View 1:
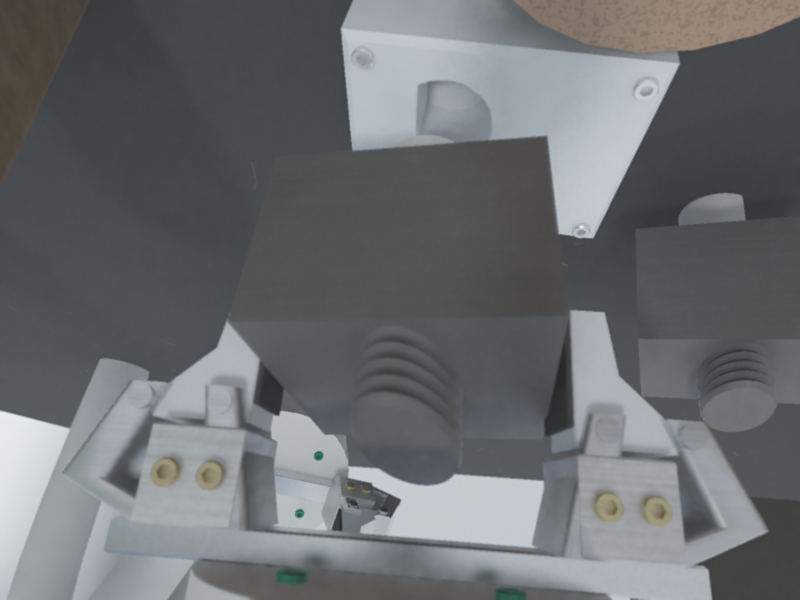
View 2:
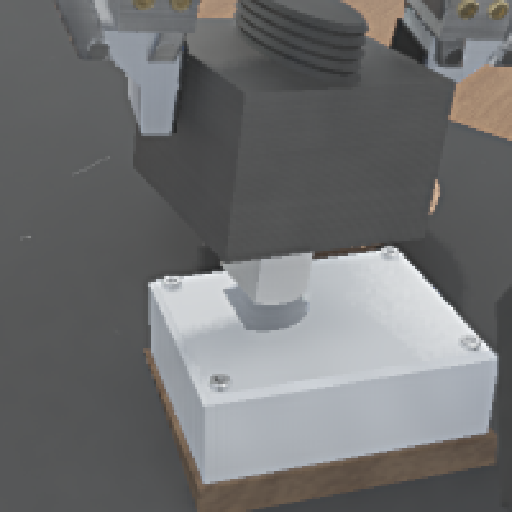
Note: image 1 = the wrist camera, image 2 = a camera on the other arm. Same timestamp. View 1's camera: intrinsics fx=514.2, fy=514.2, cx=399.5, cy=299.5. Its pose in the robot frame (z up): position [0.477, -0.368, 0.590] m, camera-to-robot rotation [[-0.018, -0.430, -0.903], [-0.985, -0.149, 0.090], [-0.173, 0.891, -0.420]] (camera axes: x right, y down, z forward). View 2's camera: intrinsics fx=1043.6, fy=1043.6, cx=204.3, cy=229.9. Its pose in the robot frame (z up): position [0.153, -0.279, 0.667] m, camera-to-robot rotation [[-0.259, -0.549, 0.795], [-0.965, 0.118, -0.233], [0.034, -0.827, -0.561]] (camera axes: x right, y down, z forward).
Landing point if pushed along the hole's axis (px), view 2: [260, 318]
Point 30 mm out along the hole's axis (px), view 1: [427, 204]
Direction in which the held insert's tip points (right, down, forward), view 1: [0.08, -0.84, 0.54]
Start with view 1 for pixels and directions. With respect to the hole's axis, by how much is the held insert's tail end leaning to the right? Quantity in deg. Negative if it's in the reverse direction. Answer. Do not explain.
5.7
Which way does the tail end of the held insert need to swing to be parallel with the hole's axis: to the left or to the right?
Left
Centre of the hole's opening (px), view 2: [260, 305]
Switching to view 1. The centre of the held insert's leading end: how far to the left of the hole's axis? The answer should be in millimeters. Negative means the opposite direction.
2
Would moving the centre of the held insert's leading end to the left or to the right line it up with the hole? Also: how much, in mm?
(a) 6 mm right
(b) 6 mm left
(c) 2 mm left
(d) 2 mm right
d
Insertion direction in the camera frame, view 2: [0.00, 0.89, 0.45]
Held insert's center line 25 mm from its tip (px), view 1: [423, 241]
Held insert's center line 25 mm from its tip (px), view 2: [272, 197]
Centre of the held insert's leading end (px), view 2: [261, 282]
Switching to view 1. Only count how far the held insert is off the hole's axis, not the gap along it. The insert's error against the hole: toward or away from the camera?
Away
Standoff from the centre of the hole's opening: 11 mm
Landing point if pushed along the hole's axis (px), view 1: [433, 142]
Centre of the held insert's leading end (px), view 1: [427, 170]
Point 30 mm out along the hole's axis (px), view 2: [263, 208]
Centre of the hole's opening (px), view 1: [443, 124]
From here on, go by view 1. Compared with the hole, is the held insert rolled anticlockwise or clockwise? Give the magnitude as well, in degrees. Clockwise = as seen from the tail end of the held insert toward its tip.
Anticlockwise, 9.5 degrees
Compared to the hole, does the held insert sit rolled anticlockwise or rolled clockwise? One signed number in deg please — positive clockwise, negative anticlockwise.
-9.5
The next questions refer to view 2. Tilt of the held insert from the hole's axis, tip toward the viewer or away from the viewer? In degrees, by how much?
Toward, 1.7 degrees
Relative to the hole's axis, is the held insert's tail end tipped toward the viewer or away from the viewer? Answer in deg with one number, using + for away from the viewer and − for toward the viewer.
1.7
